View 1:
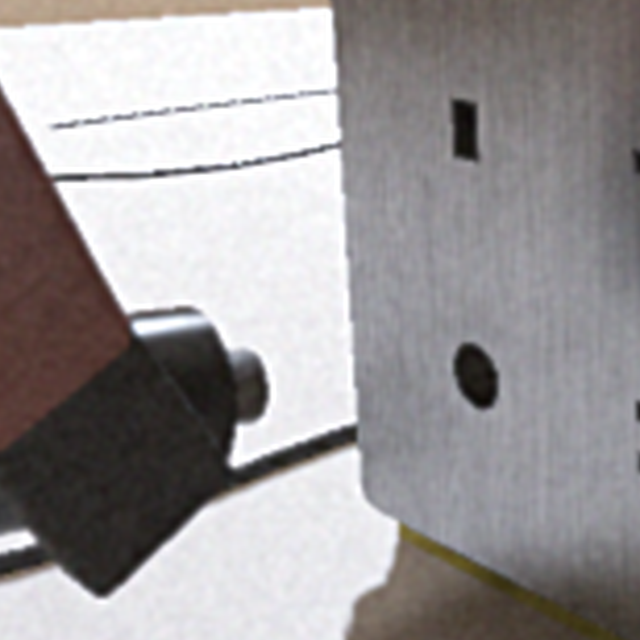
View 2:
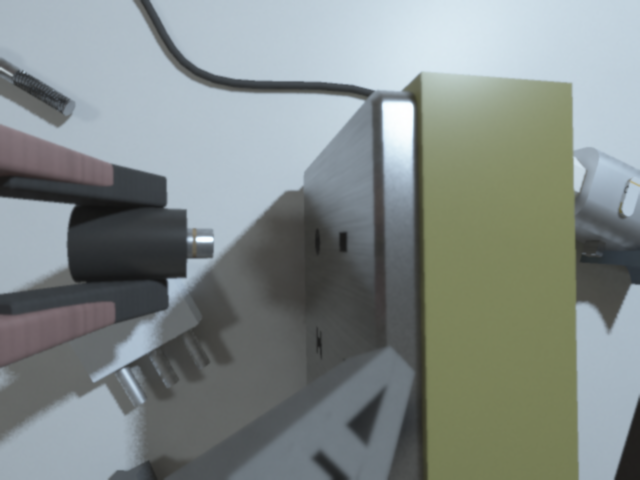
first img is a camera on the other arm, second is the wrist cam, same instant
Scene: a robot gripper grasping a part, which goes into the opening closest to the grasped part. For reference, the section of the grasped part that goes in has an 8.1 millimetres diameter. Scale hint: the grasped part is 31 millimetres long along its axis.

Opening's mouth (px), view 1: (475, 376)
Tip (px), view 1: (249, 385)
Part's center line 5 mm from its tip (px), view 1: (204, 393)
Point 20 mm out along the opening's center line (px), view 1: (336, 429)
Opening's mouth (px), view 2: (317, 241)
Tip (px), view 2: (212, 243)
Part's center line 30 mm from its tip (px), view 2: (83, 243)
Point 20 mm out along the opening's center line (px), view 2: (250, 243)
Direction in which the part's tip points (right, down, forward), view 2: [0.94, 0.00, 0.34]
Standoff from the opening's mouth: 30.0 mm
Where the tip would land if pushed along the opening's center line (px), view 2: (323, 241)
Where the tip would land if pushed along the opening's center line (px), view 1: (472, 311)
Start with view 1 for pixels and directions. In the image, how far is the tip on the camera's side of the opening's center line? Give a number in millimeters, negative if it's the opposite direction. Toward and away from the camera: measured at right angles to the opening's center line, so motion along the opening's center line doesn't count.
3.6
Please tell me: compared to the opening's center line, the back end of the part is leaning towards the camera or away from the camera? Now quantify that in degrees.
Towards, 3 deg
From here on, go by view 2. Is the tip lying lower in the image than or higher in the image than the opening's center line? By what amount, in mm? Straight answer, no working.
0.0 mm
